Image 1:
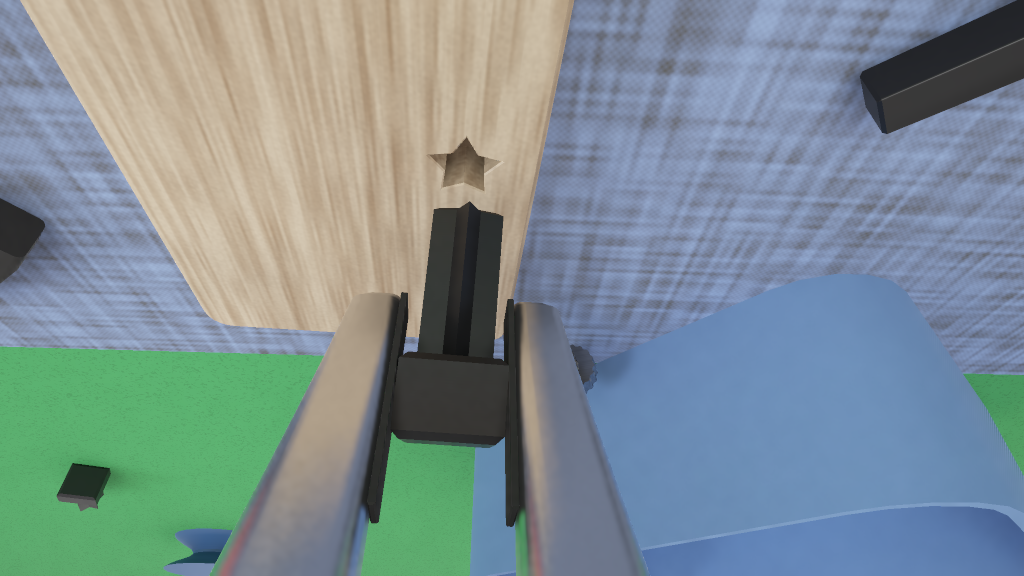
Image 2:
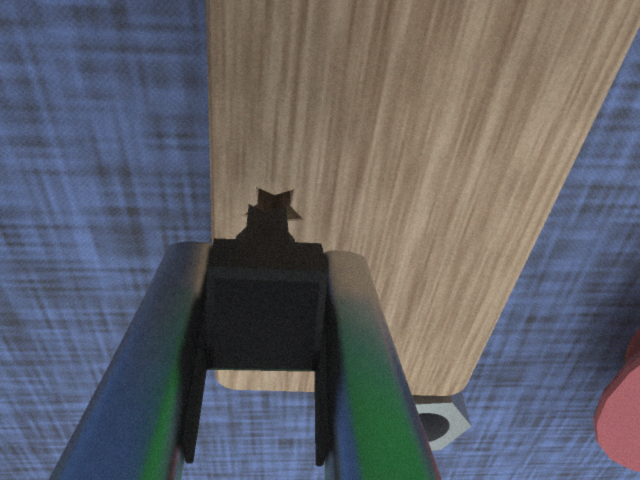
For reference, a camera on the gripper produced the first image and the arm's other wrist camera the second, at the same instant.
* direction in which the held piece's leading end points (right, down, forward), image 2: [-0.10, -0.36, 0.93]
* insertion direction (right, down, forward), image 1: [0.00, -0.80, 0.60]
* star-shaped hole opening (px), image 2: (273, 209)
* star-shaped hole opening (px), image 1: (464, 168)
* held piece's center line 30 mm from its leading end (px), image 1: (449, 414)
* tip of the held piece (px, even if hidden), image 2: (266, 227)
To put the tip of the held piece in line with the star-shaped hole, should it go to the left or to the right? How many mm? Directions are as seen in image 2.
right, 1.1 mm
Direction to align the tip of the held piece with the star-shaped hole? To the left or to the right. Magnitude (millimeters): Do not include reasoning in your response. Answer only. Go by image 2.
right, 1.1 mm
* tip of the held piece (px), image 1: (468, 214)
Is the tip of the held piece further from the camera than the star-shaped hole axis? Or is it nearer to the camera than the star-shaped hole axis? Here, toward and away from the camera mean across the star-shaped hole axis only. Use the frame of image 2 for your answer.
nearer
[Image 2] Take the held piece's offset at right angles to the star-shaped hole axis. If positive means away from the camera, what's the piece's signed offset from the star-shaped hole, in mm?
-1.9 mm
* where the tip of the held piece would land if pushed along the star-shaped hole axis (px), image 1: (471, 178)
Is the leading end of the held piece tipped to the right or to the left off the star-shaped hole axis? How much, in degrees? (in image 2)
left, 1.3°
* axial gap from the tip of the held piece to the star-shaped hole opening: 8.2 mm
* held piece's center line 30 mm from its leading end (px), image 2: (265, 310)
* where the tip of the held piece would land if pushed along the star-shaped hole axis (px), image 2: (267, 201)
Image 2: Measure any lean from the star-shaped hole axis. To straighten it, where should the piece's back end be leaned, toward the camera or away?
It should be leaned away from the camera.
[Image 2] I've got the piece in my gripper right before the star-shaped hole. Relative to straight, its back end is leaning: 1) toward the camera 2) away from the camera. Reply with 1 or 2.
1
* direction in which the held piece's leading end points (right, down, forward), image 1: [0.06, -0.95, 0.32]
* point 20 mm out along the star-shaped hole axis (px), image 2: (269, 282)
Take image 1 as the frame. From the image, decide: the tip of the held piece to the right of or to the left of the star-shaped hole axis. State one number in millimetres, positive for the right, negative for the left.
1.2
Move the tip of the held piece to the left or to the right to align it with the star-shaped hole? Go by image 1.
left
